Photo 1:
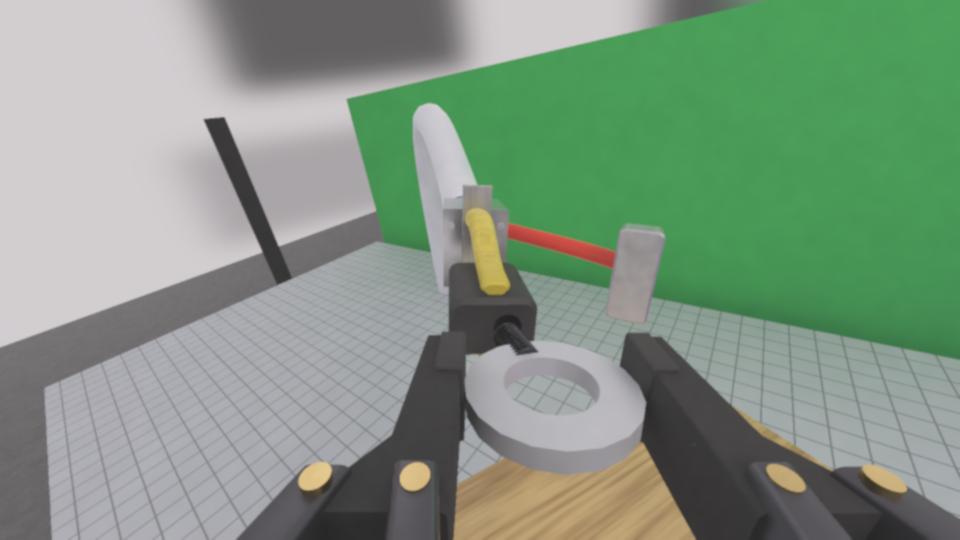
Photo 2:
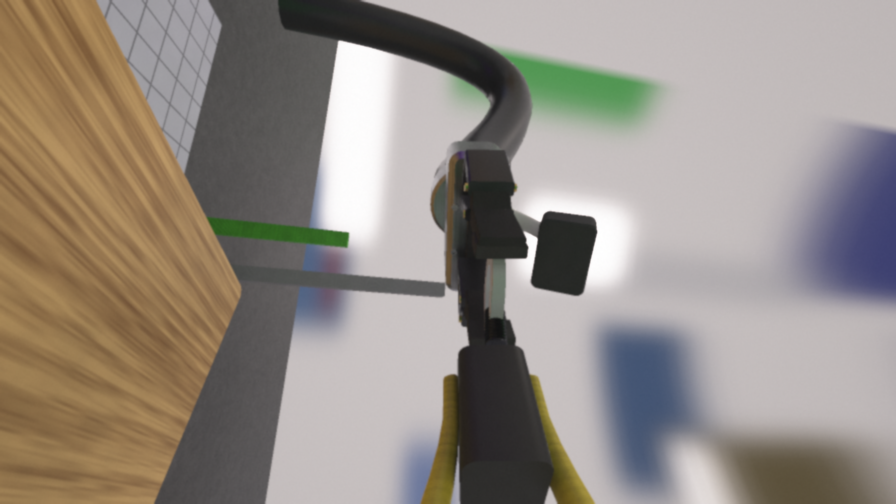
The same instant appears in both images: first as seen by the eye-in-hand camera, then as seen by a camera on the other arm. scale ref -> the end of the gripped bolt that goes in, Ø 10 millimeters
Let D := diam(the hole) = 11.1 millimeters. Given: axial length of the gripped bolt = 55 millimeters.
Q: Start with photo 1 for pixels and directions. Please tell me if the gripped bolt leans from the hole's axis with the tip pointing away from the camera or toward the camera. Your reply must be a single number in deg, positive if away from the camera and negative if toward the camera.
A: 0

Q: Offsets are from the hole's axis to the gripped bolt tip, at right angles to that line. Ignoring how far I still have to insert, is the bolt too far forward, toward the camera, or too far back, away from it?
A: It's too far forward.

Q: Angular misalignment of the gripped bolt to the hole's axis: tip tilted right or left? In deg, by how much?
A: left, 11°

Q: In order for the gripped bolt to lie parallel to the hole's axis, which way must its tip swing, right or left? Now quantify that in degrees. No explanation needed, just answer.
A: right, 11°

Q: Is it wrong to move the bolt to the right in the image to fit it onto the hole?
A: No
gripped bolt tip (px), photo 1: (506, 335)
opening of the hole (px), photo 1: (507, 327)
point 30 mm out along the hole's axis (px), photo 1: (523, 376)
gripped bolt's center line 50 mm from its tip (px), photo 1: (586, 440)
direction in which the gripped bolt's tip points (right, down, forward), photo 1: [-0.27, -0.27, 0.93]
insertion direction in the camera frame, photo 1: [-0.09, -0.34, 0.94]
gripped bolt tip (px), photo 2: (496, 345)
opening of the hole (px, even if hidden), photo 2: (491, 362)
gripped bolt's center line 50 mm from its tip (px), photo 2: (492, 266)
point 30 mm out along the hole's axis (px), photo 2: (484, 312)
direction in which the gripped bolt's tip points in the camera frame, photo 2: [-0.07, 0.65, -0.76]
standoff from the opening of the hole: 11.5 mm
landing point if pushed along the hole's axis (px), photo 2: (499, 367)
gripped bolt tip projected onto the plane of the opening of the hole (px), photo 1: (501, 319)
